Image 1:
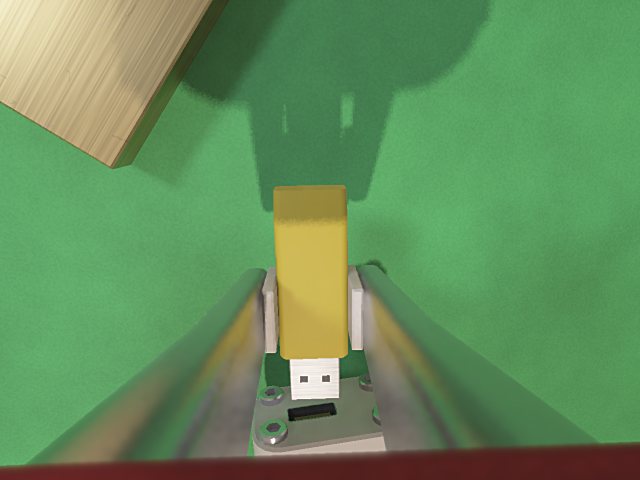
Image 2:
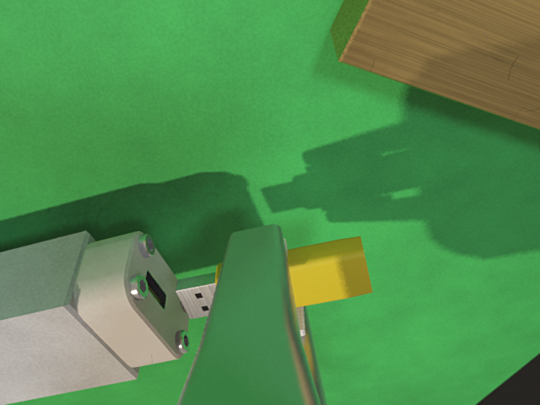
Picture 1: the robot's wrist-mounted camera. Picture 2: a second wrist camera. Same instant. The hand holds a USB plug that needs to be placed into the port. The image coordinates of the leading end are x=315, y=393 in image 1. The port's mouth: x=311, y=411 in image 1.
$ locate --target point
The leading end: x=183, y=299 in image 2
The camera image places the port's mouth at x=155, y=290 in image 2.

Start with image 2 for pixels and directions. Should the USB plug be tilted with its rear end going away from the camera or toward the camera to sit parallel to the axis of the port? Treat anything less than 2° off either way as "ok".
ok
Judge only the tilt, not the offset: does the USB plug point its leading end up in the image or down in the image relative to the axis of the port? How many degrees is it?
Up, 1.4°
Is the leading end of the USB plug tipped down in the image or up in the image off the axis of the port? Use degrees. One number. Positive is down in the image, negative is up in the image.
-1.4
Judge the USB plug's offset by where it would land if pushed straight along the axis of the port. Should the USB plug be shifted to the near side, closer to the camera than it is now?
No
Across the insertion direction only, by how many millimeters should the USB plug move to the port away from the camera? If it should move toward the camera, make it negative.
+2.6 mm
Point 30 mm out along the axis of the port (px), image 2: x=254, y=268
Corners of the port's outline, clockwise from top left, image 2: x=147, y=270, x=166, y=295, x=164, y=309, x=144, y=284
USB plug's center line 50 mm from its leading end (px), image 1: x=309, y=195
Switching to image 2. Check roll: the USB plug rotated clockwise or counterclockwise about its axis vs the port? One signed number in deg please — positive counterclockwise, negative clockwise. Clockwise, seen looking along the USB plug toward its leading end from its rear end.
-7.0
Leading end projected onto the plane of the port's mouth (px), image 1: x=317, y=424
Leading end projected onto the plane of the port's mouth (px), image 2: x=154, y=306
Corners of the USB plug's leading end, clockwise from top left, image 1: x=291, y=389, x=338, y=387, x=339, y=398, x=290, y=400
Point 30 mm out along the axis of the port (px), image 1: x=304, y=308
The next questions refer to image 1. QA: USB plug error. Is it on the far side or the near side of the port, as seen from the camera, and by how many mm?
Near side, 4.9 mm
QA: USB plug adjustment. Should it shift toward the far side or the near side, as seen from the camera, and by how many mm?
Far side, 4.9 mm
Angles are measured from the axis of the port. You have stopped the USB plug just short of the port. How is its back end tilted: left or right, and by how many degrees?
Right, 2.0°
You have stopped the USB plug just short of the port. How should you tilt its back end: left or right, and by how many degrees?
Left, 2.0°
